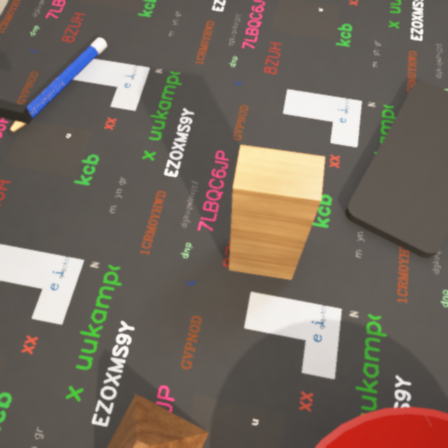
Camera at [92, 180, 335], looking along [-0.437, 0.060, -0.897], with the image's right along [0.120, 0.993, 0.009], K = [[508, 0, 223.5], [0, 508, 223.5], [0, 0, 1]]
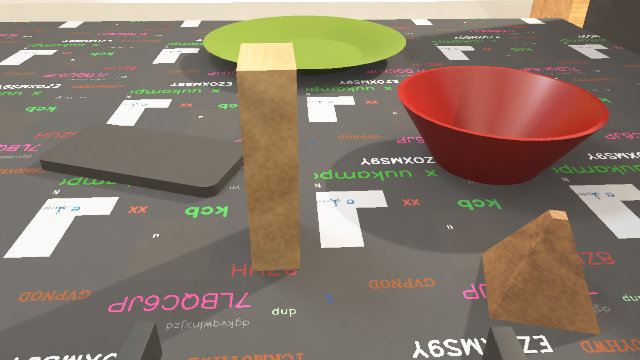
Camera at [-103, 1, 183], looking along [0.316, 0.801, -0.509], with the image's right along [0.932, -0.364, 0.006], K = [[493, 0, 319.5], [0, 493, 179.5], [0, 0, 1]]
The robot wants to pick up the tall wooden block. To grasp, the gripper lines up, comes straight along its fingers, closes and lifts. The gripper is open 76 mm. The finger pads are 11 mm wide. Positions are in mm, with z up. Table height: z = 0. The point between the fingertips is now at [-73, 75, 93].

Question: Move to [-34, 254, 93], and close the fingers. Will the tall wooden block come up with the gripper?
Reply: Yes

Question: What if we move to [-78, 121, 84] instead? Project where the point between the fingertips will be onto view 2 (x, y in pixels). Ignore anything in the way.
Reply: [254, 255]

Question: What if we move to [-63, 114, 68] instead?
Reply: [305, 297]

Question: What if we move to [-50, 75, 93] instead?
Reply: [408, 314]
